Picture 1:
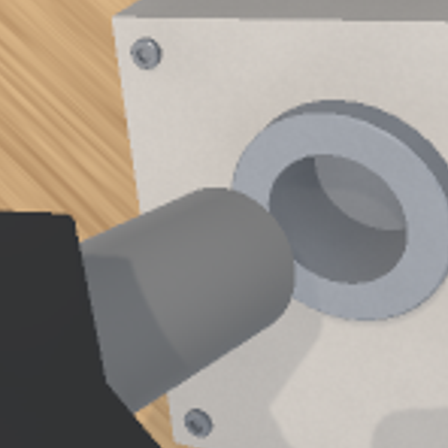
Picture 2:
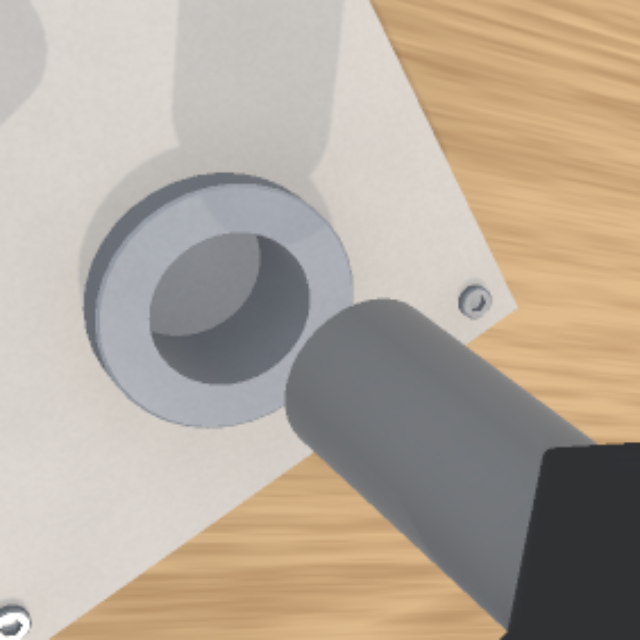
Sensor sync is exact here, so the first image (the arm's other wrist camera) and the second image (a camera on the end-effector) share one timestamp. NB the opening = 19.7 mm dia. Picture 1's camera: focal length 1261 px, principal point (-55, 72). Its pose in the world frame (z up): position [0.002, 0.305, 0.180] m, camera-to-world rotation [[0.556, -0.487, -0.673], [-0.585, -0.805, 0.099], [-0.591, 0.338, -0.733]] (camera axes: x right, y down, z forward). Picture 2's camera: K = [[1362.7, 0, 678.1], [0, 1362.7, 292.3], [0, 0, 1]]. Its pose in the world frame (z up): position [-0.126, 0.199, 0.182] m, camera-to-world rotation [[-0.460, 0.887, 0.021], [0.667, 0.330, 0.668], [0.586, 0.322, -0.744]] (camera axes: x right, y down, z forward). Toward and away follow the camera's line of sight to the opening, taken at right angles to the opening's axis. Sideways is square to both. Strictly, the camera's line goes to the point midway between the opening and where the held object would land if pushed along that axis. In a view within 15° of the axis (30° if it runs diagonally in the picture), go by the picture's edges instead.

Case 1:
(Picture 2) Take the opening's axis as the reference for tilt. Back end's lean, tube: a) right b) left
a
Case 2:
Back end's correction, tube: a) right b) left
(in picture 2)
b
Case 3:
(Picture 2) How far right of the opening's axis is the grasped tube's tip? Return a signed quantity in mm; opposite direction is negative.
7
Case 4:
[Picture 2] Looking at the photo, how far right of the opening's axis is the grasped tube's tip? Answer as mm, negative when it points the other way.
7
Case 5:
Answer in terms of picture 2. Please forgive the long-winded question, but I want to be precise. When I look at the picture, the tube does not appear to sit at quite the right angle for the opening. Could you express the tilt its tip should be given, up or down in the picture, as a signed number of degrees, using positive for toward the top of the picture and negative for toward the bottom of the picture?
-8°
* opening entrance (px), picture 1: (335, 220)
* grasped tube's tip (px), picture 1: (225, 260)
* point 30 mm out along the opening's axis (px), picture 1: (246, 324)
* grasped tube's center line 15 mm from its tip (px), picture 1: (161, 295)
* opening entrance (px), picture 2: (232, 309)
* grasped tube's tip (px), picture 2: (362, 376)
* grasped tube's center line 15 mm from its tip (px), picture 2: (438, 439)
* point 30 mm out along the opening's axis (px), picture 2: (329, 403)
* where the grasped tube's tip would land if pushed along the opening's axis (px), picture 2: (287, 309)
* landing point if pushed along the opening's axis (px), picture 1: (294, 188)
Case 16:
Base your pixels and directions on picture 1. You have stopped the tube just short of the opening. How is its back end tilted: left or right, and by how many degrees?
Left, 10°
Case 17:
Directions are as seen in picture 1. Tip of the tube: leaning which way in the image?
Right
